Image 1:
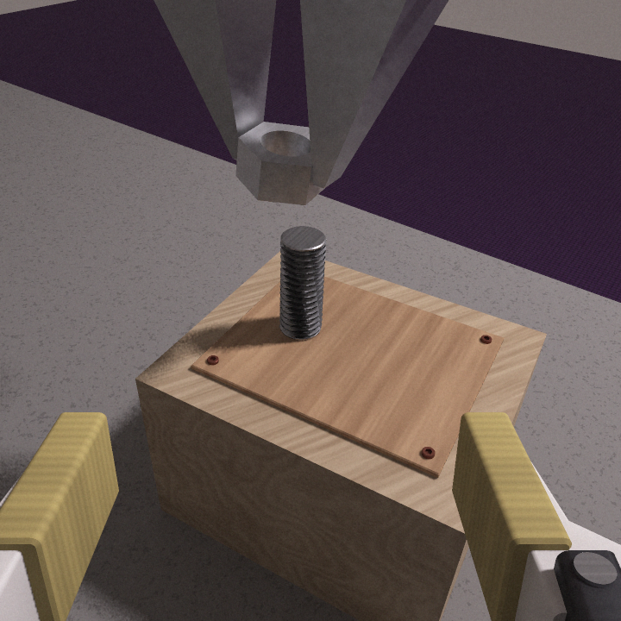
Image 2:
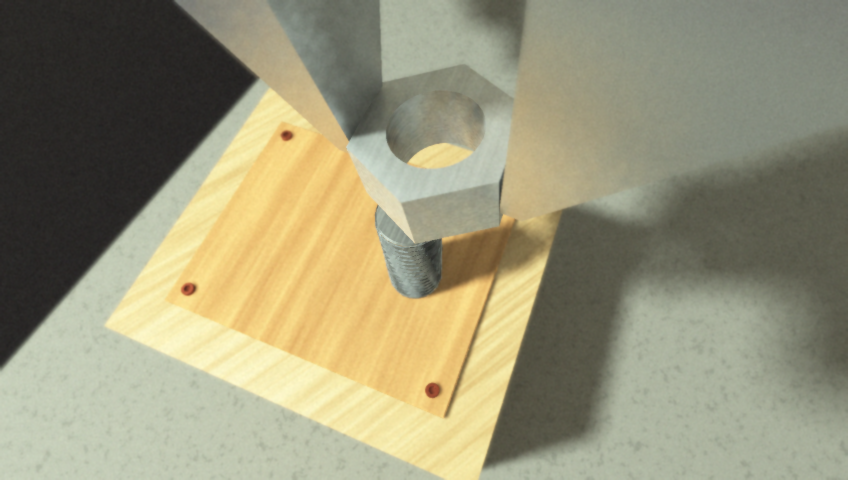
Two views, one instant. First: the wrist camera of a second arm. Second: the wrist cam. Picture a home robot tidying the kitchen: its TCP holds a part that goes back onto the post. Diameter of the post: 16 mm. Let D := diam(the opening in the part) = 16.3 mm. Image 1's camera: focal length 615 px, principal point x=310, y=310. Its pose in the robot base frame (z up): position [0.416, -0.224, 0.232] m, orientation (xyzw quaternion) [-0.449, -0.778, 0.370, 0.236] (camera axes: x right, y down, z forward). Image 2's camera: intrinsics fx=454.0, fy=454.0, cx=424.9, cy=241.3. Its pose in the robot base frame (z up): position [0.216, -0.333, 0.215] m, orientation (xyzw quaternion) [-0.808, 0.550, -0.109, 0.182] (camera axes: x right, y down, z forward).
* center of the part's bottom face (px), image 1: x=281, y=181
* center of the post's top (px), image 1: x=303, y=237
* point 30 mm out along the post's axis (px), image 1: x=306, y=152
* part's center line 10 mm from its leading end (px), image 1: x=285, y=153
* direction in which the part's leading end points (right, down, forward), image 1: [-0.14, 0.73, 0.66]
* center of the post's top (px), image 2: x=408, y=214
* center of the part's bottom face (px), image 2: x=444, y=177
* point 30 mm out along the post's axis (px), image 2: x=397, y=129
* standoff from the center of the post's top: 18.5 mm
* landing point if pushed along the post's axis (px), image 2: x=442, y=222
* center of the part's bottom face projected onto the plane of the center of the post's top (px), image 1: x=281, y=231
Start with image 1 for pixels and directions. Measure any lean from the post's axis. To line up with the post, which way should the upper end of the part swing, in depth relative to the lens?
Away from the lens
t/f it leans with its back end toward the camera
true
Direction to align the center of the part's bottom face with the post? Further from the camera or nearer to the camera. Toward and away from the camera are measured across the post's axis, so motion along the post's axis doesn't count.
nearer
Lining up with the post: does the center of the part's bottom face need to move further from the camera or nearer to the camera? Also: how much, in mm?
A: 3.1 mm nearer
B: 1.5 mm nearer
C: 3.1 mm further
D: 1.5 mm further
A
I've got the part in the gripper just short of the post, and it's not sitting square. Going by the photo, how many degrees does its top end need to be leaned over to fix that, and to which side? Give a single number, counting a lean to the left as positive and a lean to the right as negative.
6°
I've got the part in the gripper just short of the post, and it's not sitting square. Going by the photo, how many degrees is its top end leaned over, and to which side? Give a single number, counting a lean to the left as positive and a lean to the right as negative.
-6°
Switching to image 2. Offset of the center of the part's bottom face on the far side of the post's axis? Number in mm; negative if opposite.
-2.4
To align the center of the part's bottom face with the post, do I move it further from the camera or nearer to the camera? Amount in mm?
2.4 mm further
